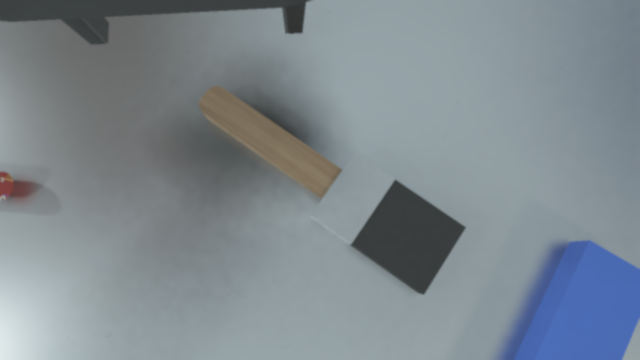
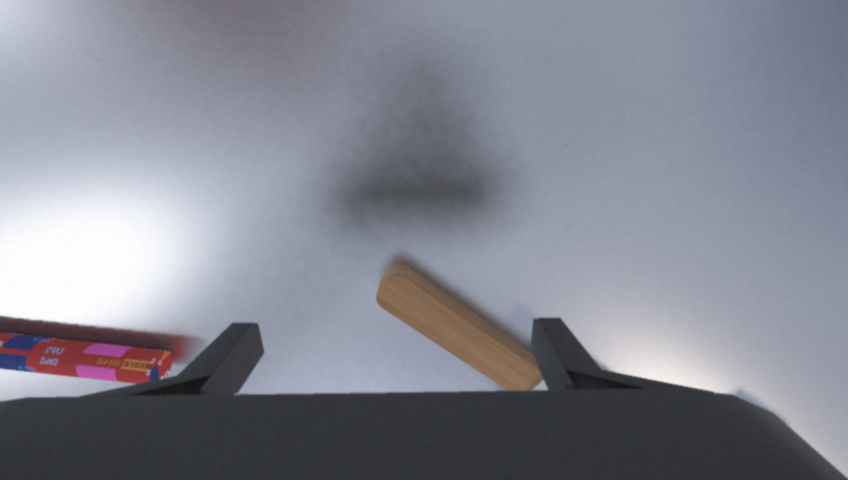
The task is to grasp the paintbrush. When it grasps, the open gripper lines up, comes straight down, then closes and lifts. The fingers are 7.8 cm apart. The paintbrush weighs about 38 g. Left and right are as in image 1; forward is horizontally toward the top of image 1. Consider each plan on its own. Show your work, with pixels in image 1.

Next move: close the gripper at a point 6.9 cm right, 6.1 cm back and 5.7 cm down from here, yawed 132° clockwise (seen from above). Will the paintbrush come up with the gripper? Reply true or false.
Open fingertips: [299, 242] and [384, 134]
Their height above the table: 0.4 cm
Way in: clear.
The fingers overlap it by 0.9 cm from their tips.
Width at the pads: 4.2 cm
Once gripped, the pads press on it head-on.
Weight: about 38 g
Center of mass: [339, 189], 0.2 cm horizontally from the middle of where it's gripped
The pads can hold that.
Answer: true

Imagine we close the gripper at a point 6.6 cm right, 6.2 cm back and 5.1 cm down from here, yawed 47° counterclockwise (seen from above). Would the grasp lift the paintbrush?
Open fingertips: [293, 243] and [381, 133]
Their height above the table: 0.9 cm
Way in: clear.
The fingers overlap it by 0.4 cm from their tips.
Width at the pads: 4.2 cm
Once gripped, the pads press on it head-on.
Weight: about 38 g
Center of mass: [339, 189], 0.2 cm horizontally from the middle of where it's gripped
The pads can hold that.
Answer: Yes

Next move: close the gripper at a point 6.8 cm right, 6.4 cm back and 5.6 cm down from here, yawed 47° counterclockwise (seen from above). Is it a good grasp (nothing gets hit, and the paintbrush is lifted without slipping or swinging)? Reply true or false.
Open fingertips: [298, 245] and [384, 138]
Their height above the table: 0.4 cm
Way in: clear.
The fingers overlap it by 0.9 cm from their tips.
Width at the pads: 4.2 cm
Once gripped, the pads press on it head-on.
Weight: about 38 g
Center of mass: [339, 189], 0.2 cm horizontally from the middle of where it's gripped
The pads can hold that.
Answer: true

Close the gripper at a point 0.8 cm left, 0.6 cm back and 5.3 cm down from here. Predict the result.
Open fingertips: [140, 94] and [277, 86]
Their height above the table: 0.8 cm
Way in: clear.
The fingers overlap it by 0.4 cm from their tips.
They only catch its edge, so the first finger pushes it aside.
Answer: A finger catches its edge, and pushes it aside.

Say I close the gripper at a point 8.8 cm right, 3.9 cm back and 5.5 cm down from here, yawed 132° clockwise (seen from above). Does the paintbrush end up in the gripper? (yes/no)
Open fingertips: [334, 201] and [416, 97]
Their height above the table: 0.5 cm
Way in: a finger hits the paintbrush at [341, 206].
Answer: no
